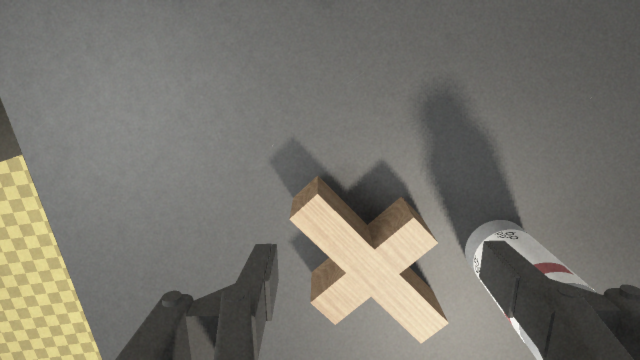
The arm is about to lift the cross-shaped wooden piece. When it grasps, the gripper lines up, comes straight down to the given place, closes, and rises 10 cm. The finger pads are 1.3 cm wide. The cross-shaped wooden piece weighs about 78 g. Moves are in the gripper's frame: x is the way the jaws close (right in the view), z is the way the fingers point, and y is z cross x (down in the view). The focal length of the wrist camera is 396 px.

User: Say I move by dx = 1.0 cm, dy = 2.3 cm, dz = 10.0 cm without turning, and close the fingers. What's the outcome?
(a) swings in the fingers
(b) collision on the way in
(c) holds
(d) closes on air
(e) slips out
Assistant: b

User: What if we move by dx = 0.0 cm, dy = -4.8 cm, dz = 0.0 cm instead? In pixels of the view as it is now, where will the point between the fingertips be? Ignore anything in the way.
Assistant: (384, 113)

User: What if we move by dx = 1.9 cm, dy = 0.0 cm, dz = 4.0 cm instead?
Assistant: (410, 213)

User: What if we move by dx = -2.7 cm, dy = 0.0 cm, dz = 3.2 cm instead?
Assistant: (299, 221)

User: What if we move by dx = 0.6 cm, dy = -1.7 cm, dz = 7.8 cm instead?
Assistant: (369, 152)

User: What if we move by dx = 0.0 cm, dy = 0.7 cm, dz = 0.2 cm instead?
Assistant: (377, 276)

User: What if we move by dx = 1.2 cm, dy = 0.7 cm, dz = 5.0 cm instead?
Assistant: (389, 218)

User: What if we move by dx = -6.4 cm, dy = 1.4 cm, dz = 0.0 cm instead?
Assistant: (186, 301)
